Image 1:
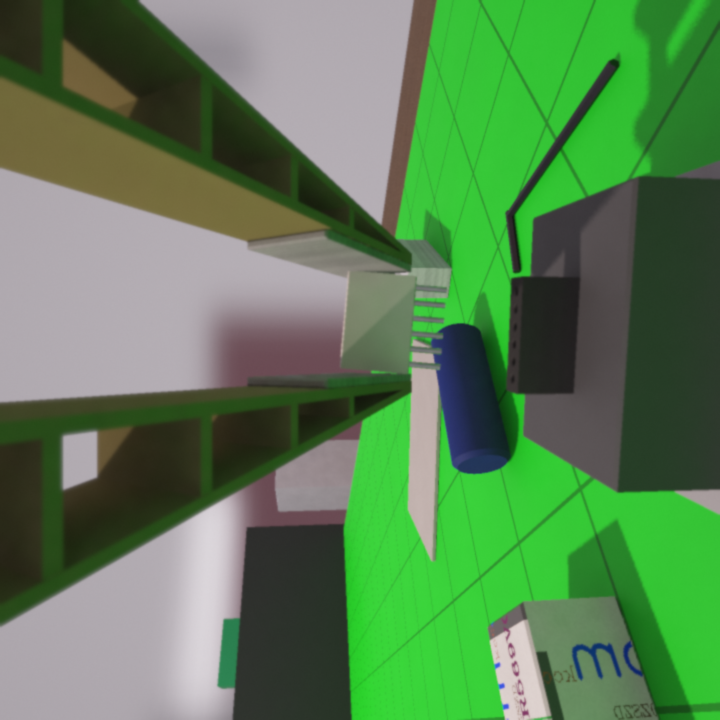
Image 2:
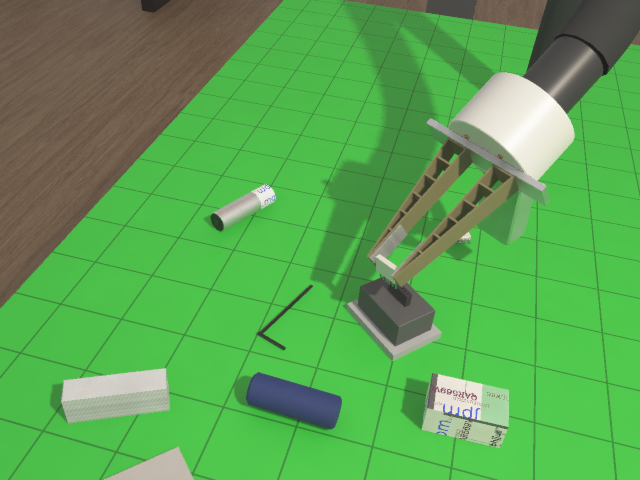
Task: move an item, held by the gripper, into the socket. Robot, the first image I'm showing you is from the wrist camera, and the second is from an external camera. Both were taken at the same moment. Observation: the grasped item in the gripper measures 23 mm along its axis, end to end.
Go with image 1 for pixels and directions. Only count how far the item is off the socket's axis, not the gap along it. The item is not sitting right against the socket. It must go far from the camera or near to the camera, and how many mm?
Near to the camera, by 14 mm.

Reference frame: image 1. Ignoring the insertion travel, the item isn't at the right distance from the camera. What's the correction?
Bring it closer to the camera.

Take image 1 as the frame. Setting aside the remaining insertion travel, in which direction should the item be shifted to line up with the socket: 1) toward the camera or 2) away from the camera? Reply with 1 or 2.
1

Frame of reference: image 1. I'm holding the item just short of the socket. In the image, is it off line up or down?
up

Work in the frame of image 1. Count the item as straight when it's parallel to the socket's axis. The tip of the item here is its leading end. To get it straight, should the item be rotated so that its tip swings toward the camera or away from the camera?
Away from the camera

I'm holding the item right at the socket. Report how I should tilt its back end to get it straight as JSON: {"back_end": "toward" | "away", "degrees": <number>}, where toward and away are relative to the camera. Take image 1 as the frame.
{"back_end": "toward", "degrees": 8}

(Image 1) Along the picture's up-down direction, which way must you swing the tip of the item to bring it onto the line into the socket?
Upward

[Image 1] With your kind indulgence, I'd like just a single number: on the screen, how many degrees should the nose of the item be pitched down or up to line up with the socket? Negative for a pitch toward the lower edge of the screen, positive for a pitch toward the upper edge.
+4°
